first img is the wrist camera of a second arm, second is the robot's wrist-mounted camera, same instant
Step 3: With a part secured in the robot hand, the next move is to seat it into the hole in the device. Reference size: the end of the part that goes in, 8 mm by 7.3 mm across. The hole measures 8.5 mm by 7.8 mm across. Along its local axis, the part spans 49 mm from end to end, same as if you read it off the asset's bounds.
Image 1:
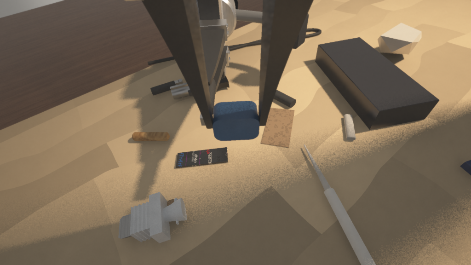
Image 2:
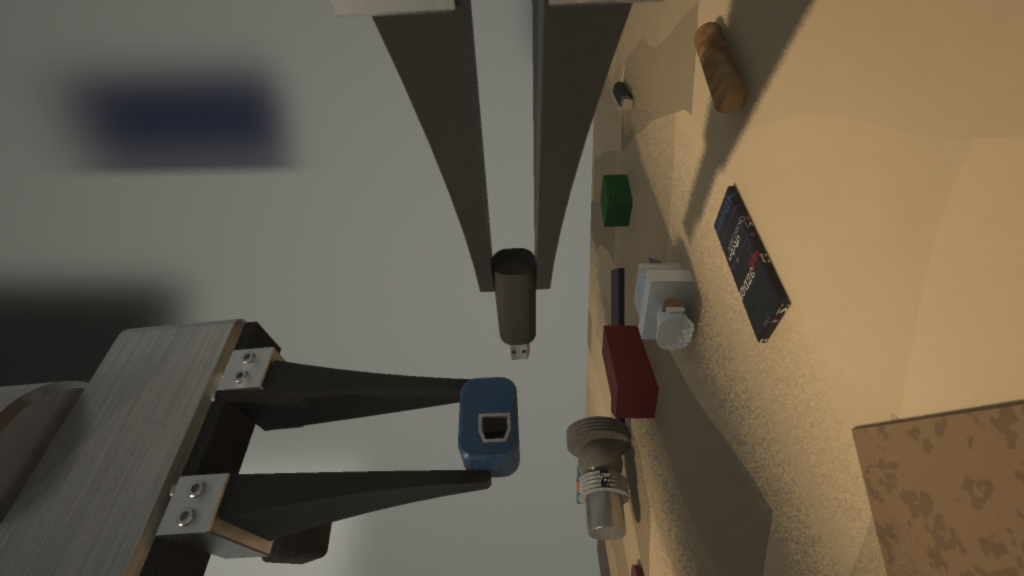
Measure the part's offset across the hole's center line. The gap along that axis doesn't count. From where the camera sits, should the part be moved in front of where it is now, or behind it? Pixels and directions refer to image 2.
in front

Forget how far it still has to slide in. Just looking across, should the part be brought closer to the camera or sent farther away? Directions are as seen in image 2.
closer

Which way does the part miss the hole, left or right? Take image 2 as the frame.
right
